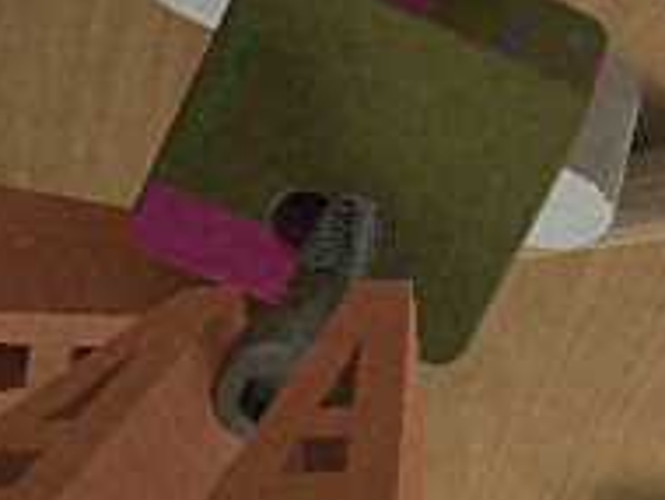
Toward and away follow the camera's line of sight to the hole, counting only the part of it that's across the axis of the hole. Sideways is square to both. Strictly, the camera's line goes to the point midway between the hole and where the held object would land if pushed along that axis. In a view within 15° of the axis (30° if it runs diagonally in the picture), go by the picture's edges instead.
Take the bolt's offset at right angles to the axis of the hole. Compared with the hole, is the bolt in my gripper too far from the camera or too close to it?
It's too close to the camera.
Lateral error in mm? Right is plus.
3.2 mm
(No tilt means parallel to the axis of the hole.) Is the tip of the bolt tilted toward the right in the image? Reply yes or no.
no
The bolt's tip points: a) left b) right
a
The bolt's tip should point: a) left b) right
b
